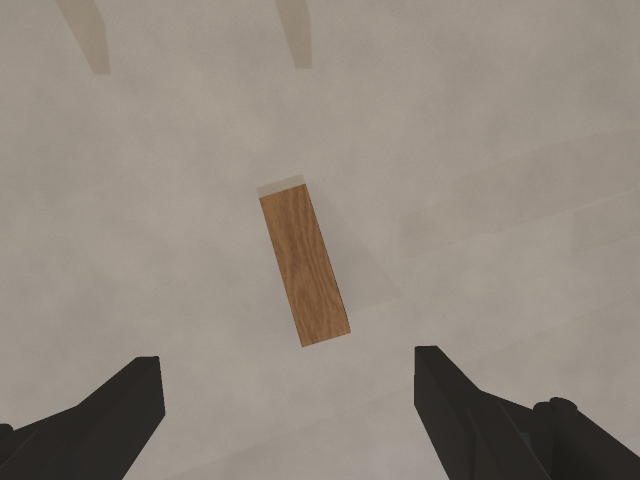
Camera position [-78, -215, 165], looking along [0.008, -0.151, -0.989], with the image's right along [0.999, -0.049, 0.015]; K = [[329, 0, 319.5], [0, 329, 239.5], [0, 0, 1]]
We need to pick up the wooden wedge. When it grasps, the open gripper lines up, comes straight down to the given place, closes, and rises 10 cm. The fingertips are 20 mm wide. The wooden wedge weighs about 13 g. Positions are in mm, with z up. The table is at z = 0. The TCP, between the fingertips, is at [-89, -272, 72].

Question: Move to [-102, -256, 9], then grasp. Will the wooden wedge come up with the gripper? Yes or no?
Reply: Yes

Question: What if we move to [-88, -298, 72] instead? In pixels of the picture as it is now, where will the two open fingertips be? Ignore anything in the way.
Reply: [175, 460] and [418, 450]

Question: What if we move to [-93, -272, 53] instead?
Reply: [176, 356] and [389, 347]
